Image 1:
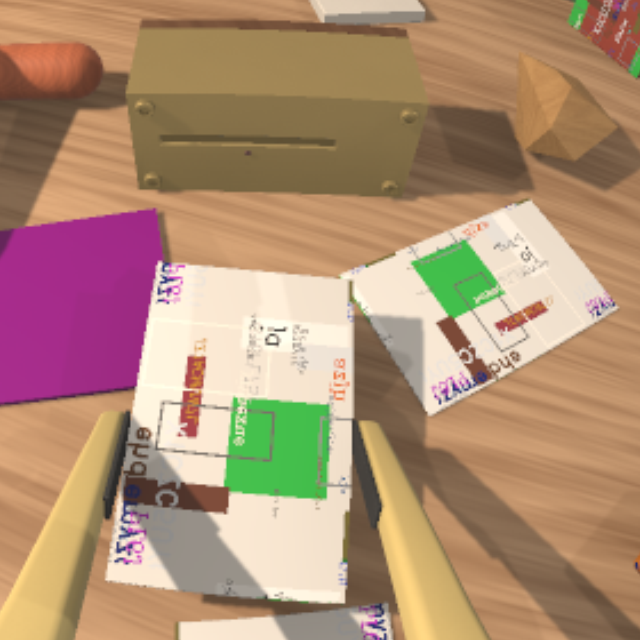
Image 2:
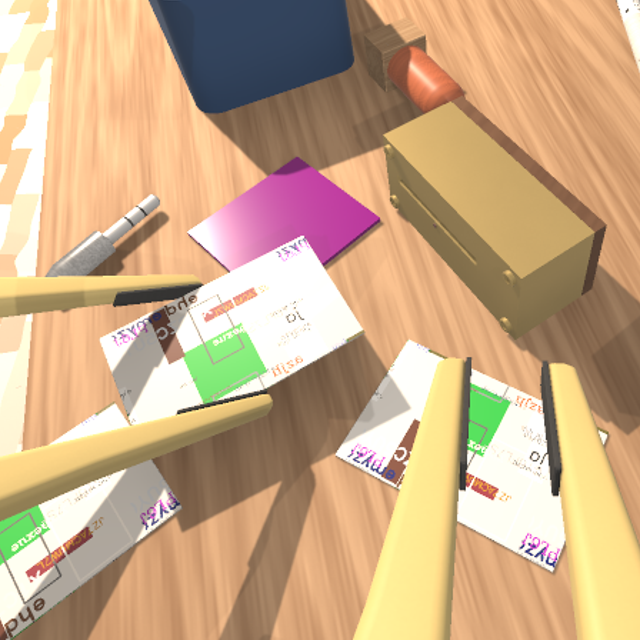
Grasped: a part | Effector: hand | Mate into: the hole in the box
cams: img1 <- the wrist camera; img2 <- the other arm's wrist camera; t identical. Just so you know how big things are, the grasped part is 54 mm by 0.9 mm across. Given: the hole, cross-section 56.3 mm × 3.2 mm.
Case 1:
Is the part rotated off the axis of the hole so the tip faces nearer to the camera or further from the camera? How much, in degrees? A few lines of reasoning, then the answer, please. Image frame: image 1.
If it were straight, the part would be seen about 54° from end-on
It's seen about 57° from end-on
Its tail end leans 57 - 54 = 3° further from the camera, so its tip points nearer to the camera
Answer: 3 deg nearer
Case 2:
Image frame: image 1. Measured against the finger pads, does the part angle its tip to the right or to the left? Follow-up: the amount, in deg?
3 deg right
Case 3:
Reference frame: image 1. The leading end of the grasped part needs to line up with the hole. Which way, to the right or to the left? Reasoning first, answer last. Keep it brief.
Tip at (255, 271), hole at (248, 141)
Gap along the axis ≈ 50.9 mm
Pushed straight in, it lands at (255, 142)
Its miss has a component of 6.6 px to the right
Scale that way ≈ 3.1 px/mm
Offset = 6.6 / 3.1 = 2.1 mm
Answer: Left
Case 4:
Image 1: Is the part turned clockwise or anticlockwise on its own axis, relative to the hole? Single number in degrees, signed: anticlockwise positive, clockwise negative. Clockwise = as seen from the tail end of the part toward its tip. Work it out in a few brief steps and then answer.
Across its tip, its midline runs from (162, 262) to (347, 279)
Matched to the hole, that would run from (163, 263) to (348, 278)
So it's rolled about 1° clockwise
Answer: -1
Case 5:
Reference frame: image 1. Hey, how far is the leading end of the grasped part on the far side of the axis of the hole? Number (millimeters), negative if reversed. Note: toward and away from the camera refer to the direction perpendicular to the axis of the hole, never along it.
+0.8
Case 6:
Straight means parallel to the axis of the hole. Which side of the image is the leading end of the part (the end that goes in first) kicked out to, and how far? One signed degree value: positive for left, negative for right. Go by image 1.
-4°
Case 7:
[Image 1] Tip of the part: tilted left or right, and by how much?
Right by 4°
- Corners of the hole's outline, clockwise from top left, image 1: (161, 136), (335, 140), (334, 147), (161, 143)
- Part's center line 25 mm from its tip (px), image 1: (248, 353)
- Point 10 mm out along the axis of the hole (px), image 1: (248, 163)
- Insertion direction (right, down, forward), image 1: [0.06, -0.82, 0.56]
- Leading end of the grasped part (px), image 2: (332, 281)
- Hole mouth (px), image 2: (434, 218)
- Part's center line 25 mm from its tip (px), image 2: (275, 312)
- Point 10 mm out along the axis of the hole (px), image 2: (415, 229)
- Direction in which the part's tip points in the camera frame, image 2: [0.84, -0.45, 0.30]
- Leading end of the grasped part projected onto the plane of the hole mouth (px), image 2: (437, 222)
